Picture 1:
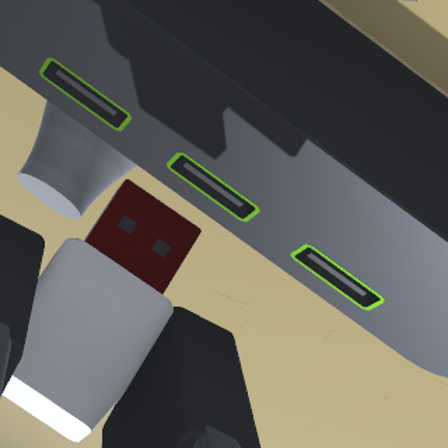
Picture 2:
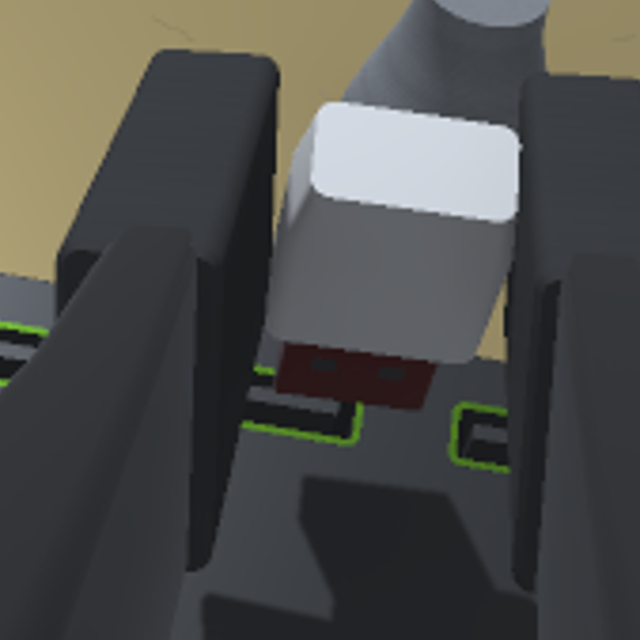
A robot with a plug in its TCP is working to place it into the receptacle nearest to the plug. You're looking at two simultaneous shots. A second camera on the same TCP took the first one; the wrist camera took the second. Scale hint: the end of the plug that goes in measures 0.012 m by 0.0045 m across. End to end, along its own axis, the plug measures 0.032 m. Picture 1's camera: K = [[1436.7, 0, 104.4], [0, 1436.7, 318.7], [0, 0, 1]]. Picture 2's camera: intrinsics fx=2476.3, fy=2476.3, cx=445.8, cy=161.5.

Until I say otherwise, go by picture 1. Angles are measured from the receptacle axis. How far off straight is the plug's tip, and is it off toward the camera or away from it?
2°, away from the camera
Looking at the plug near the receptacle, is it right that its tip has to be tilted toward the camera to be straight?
Yes
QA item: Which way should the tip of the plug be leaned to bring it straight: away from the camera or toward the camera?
The tip should be leaned 2° toward the camera.
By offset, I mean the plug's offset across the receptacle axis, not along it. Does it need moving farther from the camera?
Yes.
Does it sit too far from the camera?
No.
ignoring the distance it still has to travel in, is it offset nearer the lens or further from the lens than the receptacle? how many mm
nearer the lens, 2 mm
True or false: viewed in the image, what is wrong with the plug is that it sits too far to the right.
False
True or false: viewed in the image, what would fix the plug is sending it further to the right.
True
